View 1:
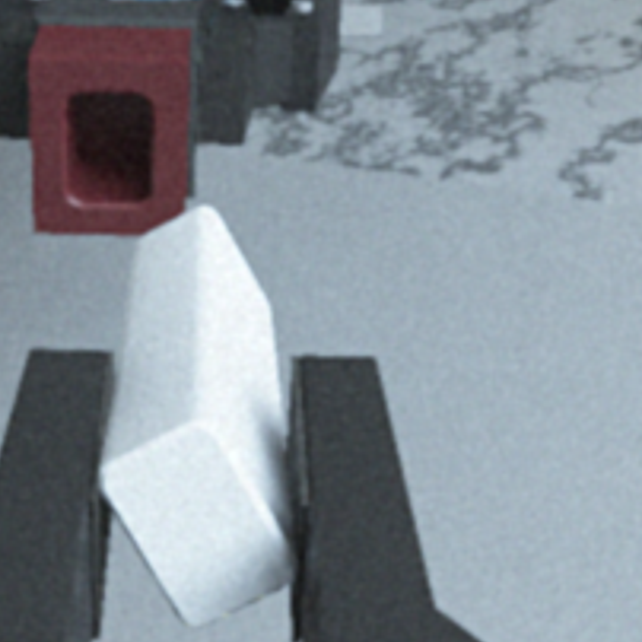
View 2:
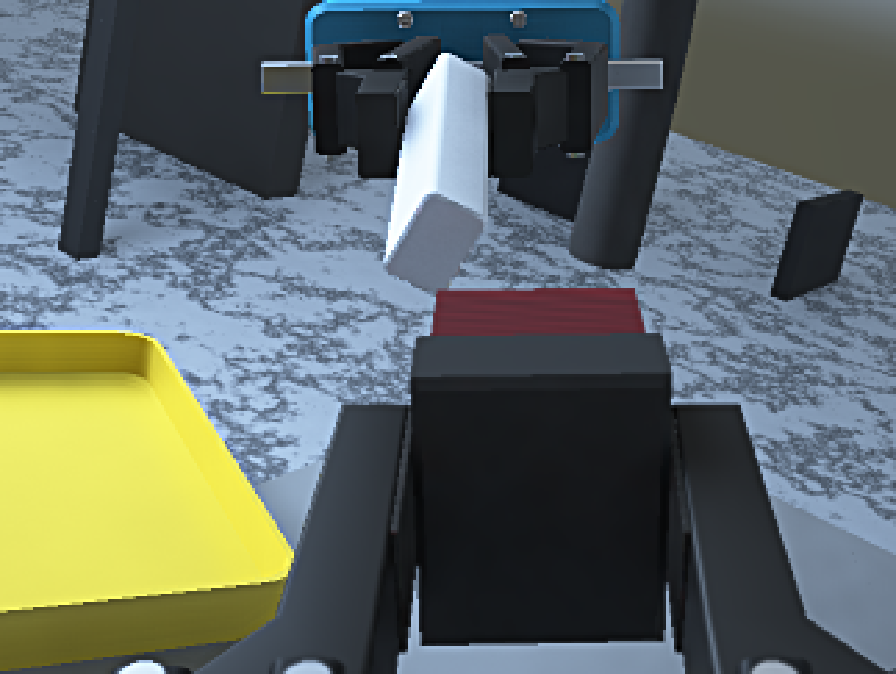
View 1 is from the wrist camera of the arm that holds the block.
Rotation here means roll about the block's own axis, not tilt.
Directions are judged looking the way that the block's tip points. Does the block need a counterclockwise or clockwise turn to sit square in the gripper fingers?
Clockwise

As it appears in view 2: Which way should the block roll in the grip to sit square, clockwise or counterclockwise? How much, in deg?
30° counterclockwise
